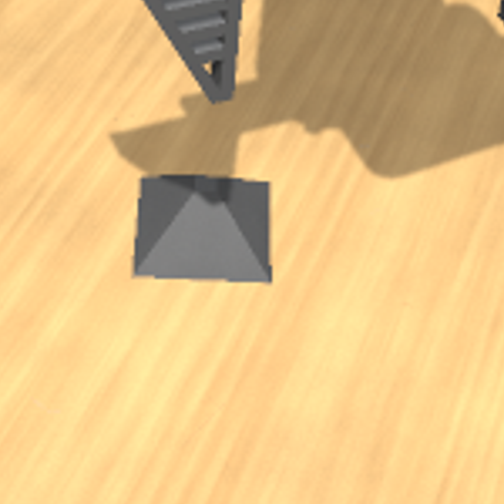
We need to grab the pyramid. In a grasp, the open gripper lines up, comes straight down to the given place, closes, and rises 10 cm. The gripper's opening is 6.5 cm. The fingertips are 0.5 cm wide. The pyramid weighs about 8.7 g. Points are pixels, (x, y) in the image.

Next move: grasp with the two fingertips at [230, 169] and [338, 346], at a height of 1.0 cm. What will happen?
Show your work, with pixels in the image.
Way in: clear.
The fingers overlap it by 0.3 cm from their tips.
They meet a corner or a slope.
That's too steep for friction to hold.
Answer: It slips out as the fingers close.
